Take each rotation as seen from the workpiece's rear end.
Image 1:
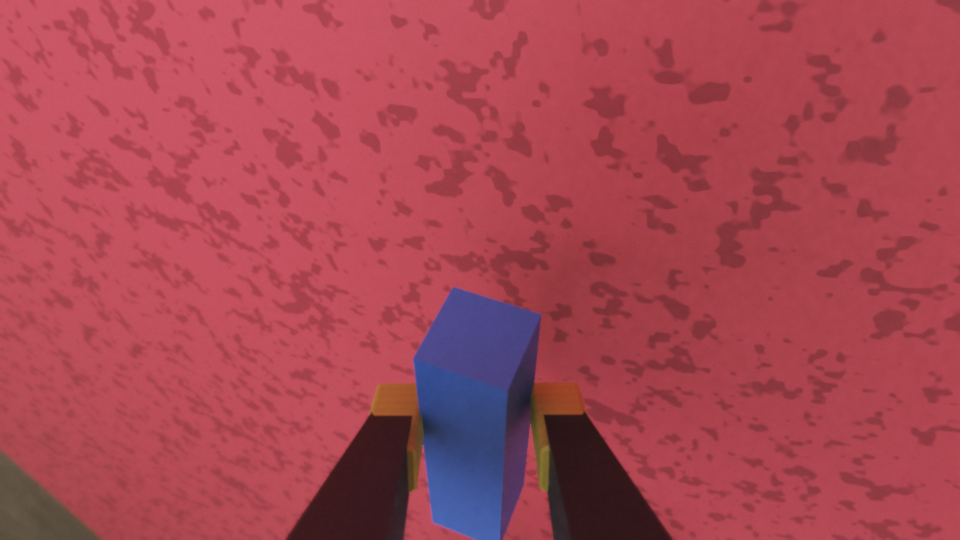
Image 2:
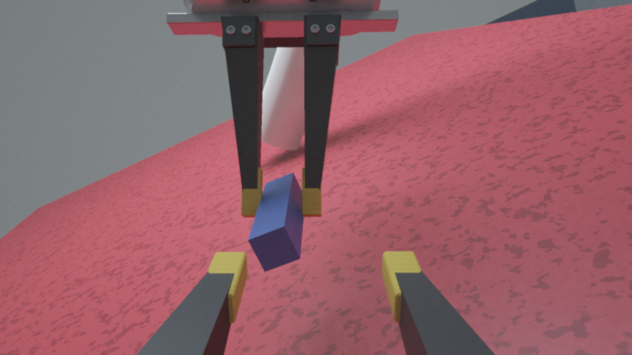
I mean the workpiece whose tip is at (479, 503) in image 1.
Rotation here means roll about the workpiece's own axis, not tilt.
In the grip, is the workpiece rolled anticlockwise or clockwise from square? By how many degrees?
clockwise, 22°
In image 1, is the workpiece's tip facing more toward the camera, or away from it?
away
